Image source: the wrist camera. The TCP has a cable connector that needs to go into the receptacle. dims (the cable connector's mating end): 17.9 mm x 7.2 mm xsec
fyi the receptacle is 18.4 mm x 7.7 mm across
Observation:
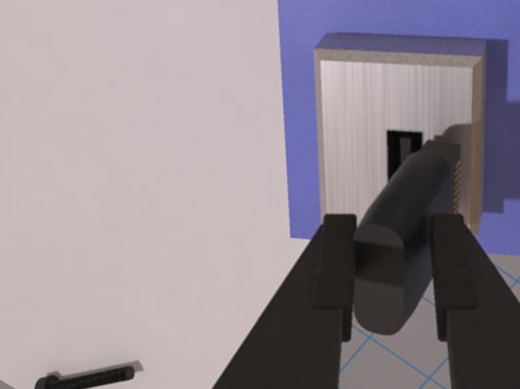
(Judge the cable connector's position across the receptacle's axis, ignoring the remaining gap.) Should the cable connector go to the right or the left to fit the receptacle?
It should go to the left.
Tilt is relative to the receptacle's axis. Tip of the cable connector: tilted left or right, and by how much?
Right by 9°
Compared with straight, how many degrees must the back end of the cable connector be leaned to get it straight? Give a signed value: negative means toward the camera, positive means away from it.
-3°
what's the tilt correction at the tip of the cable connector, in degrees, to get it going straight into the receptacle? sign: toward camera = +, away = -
-3°
